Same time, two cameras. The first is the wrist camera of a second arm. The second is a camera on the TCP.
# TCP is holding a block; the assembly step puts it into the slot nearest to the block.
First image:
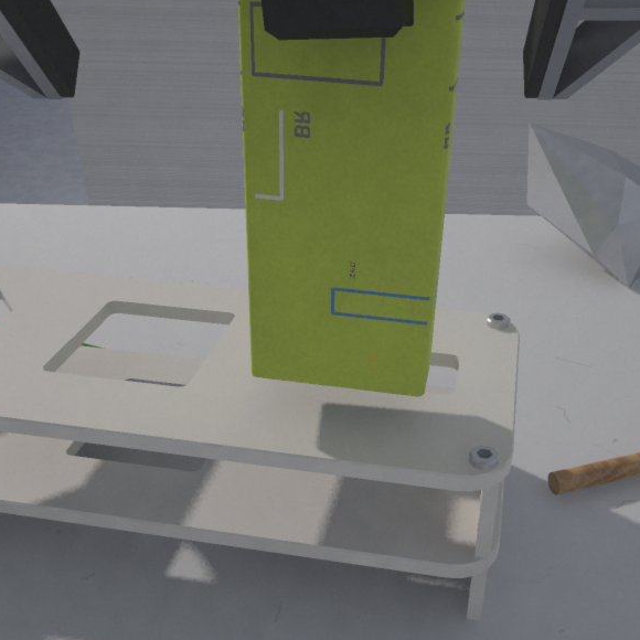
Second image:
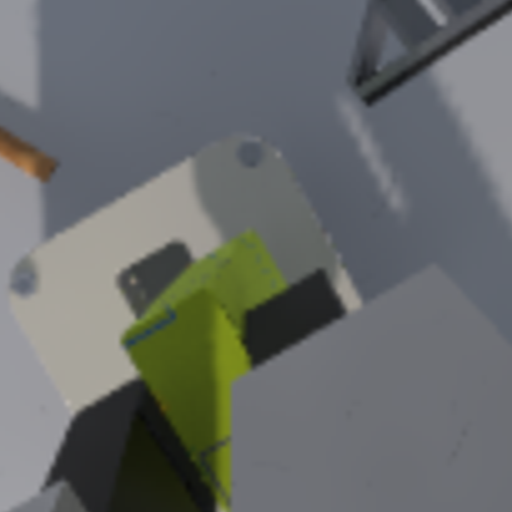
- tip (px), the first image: [342, 370]
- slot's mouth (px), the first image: [376, 365]
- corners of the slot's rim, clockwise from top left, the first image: [307, 338], [460, 355], [453, 395], [288, 376]
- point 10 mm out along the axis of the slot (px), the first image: [377, 326]
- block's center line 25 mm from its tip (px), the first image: [346, 251]
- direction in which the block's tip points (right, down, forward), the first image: [-0.05, 0.86, 0.51]
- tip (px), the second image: [265, 320]
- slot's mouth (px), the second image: [189, 332]
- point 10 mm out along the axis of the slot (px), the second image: [187, 341]
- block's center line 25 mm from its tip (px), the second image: [256, 345]
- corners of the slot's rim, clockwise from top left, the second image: [111, 276], [181, 236], [267, 388], [198, 426]
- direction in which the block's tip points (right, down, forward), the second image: [0.10, -0.20, 0.98]
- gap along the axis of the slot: 8.0 mm
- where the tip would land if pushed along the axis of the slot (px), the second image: [265, 314]
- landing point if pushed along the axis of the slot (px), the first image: [343, 402]
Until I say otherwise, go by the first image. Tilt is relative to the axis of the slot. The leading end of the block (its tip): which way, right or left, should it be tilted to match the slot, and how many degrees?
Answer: Right, 2°
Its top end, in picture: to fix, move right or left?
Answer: left
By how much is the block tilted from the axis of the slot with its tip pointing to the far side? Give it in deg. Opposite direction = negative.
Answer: -5
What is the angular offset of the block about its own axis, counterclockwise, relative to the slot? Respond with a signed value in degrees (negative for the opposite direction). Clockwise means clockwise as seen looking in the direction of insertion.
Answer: 1
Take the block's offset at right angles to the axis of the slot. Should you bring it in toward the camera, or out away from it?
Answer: Out away from it
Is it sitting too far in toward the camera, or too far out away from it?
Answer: Too far in toward the camera
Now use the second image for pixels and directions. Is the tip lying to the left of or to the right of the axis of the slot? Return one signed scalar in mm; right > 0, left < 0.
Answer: 15.6
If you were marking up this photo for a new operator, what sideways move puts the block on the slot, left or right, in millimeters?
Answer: Left, 15.6 mm
